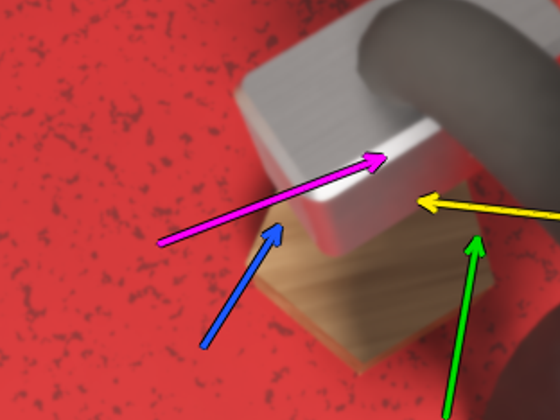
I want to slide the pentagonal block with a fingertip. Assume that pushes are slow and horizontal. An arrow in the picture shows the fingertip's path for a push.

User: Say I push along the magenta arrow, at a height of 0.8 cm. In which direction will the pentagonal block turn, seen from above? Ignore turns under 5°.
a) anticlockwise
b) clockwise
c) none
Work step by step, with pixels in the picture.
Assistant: The push goes from [160, 243] to [382, 157].
In the picture, it goes mostly right.
The center of mass is at [370, 249]. Projected to the push's height, it's at [368, 256].
The push's line passes above the center of mass.
Pushing right, above the center of mass, turns it clockwise.
Answer: b
